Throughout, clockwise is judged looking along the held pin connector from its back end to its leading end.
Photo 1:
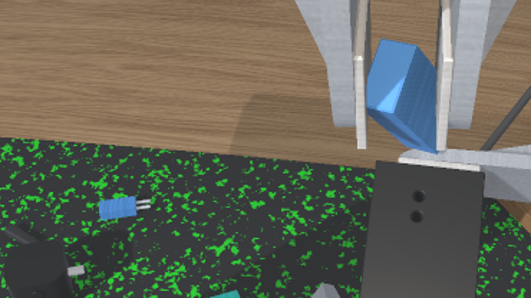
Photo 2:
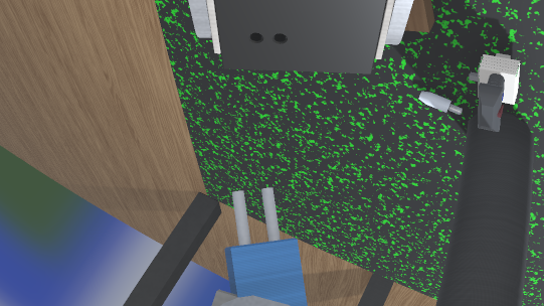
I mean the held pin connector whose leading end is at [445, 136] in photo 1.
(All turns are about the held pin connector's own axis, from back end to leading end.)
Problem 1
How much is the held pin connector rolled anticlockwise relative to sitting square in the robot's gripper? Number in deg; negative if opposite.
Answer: -18
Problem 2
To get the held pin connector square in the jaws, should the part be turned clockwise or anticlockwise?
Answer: Anticlockwise
